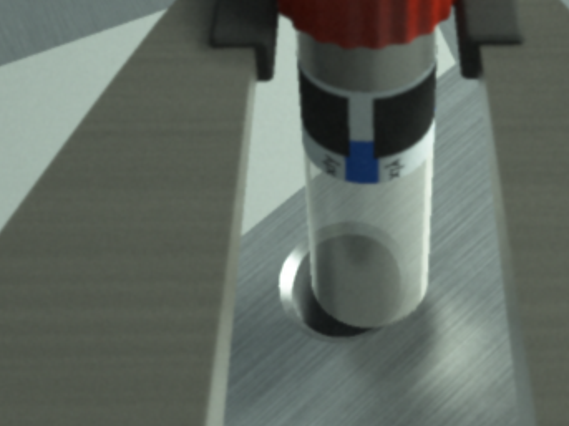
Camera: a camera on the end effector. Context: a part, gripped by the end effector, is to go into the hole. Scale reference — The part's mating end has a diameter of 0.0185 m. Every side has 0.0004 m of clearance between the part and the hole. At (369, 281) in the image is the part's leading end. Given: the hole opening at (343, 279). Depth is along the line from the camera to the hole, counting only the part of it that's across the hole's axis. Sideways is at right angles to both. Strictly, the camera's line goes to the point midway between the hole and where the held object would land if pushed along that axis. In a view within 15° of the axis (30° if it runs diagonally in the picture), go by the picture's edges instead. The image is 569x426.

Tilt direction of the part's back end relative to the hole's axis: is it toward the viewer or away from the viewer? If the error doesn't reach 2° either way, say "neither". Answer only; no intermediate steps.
Away
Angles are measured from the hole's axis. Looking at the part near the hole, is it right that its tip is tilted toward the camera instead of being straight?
Yes
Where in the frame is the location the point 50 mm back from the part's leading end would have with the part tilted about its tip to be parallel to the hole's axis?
(301, 101)
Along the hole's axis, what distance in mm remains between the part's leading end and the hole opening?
9.5 mm
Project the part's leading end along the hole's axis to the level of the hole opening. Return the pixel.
(379, 307)
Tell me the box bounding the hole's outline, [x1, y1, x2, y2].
[289, 230, 399, 333]
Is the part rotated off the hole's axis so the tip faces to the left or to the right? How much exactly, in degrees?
Left, 12°
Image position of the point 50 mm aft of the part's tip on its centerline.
(366, 46)
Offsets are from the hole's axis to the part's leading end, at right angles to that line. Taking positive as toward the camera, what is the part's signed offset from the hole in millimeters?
+7.2 mm
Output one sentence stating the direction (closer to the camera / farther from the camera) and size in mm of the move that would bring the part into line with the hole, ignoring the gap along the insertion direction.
Move it 7.2 mm farther from the camera.
